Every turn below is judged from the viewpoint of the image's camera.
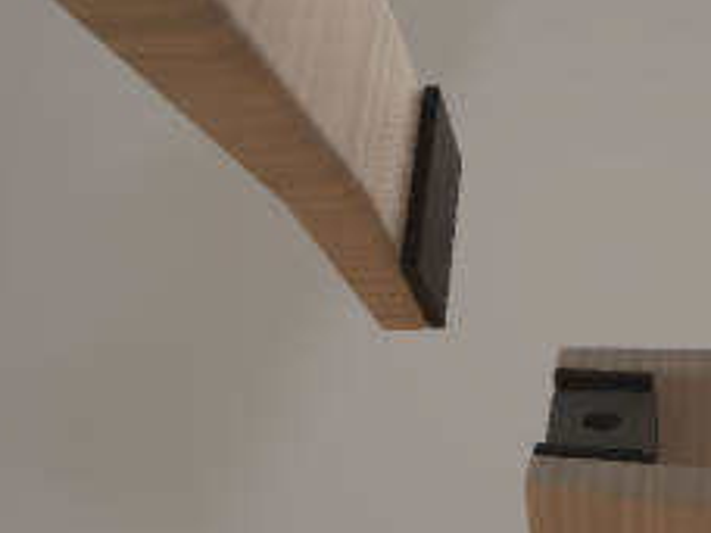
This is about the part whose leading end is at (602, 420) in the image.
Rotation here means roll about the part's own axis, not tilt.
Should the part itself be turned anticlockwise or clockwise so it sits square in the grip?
Clockwise
